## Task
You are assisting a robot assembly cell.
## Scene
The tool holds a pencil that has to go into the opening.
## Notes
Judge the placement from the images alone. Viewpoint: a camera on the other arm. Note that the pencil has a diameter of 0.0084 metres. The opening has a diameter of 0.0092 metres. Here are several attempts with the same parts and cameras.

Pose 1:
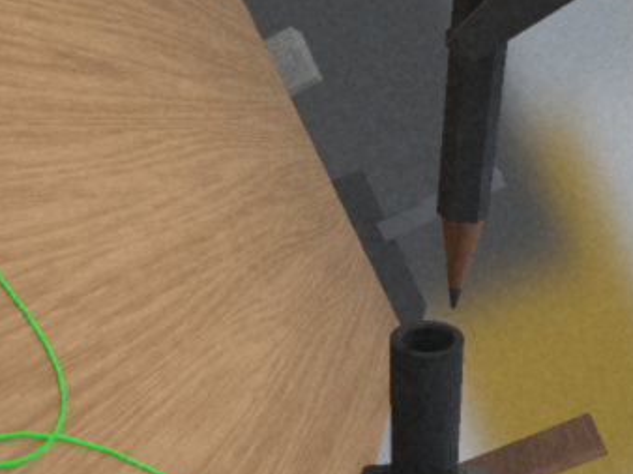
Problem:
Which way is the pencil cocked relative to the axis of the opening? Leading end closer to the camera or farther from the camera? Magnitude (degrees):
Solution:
0 degrees

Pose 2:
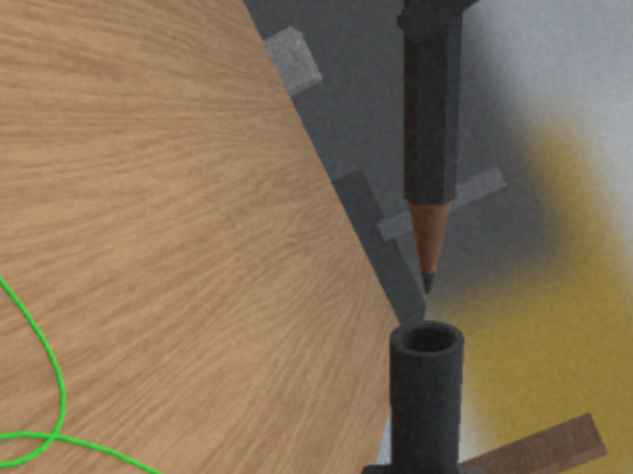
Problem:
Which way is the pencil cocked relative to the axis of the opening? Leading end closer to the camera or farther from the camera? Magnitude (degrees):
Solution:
0 degrees
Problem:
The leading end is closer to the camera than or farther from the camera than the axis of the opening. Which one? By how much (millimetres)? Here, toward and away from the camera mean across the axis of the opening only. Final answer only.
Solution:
0.0 mm

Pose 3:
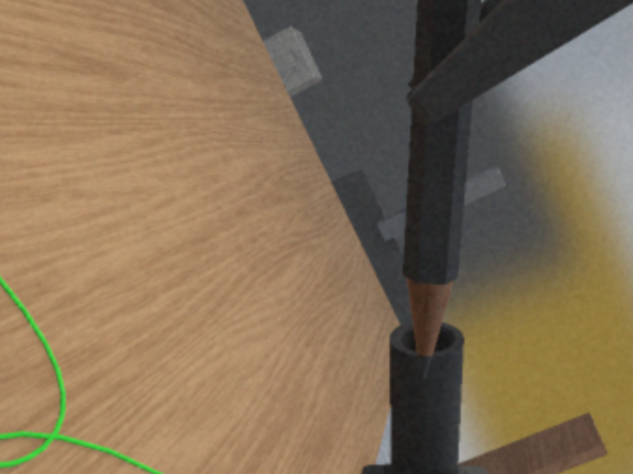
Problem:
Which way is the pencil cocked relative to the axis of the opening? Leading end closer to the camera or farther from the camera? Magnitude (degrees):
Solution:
closer, 7 degrees
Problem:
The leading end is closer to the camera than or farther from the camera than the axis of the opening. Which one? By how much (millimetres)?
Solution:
closer, 13.2 mm

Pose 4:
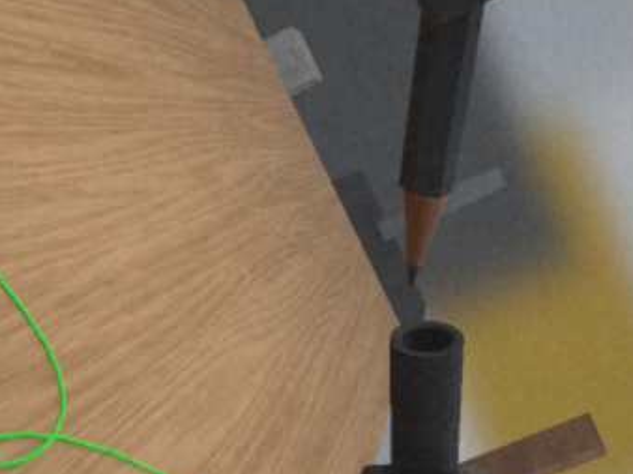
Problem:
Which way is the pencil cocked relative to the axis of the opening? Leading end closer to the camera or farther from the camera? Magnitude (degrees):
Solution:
farther, 1 degree
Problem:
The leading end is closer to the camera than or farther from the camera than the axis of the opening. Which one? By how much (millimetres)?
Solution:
closer, 3.0 mm

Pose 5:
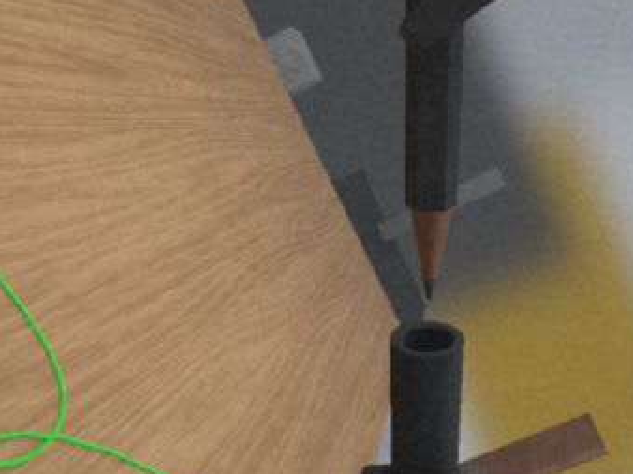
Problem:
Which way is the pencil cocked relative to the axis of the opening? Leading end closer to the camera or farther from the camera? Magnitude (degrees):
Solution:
0 degrees
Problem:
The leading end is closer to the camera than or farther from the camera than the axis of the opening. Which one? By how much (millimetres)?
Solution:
farther, 0.2 mm

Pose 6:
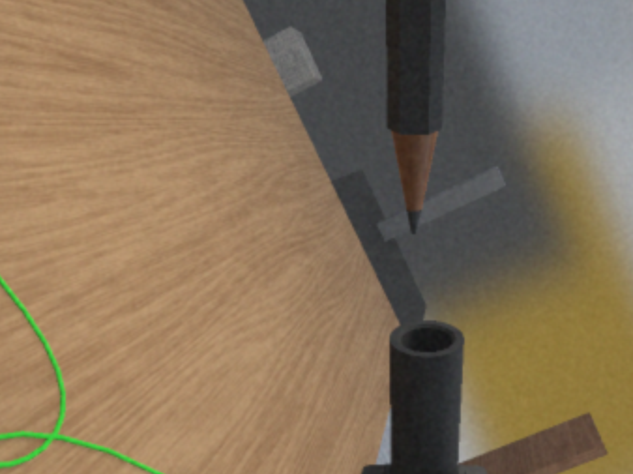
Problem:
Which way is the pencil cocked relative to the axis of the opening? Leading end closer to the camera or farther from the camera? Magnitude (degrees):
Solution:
0 degrees
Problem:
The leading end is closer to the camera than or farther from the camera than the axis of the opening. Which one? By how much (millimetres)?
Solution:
closer, 0.1 mm

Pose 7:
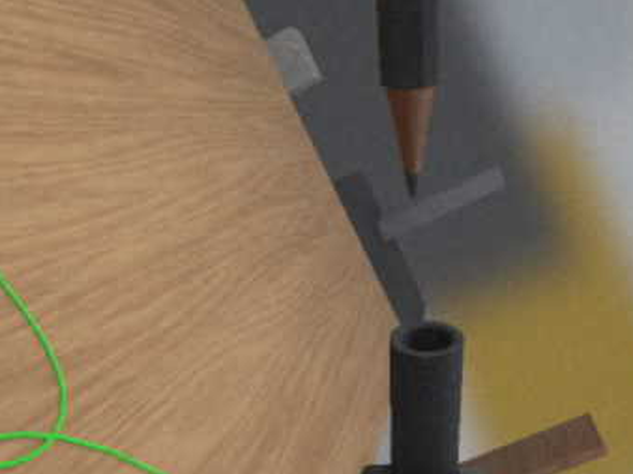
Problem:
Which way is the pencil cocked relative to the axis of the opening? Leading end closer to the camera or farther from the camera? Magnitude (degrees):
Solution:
0 degrees
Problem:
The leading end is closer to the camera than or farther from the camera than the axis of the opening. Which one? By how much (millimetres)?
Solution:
closer, 2.5 mm

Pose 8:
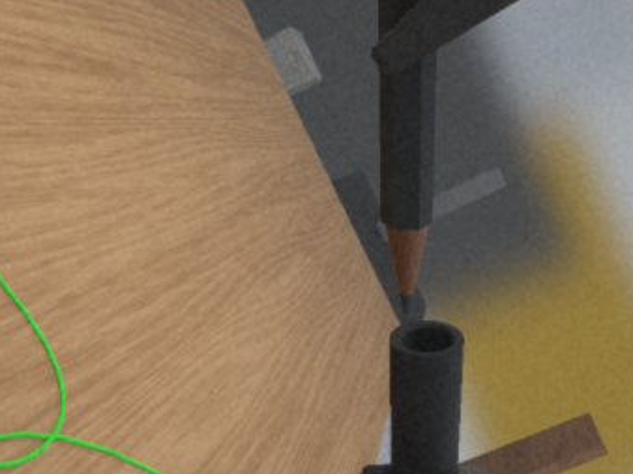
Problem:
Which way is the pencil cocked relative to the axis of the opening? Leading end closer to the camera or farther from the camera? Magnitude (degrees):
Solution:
0 degrees
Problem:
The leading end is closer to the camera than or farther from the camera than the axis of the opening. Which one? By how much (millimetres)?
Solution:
0.0 mm
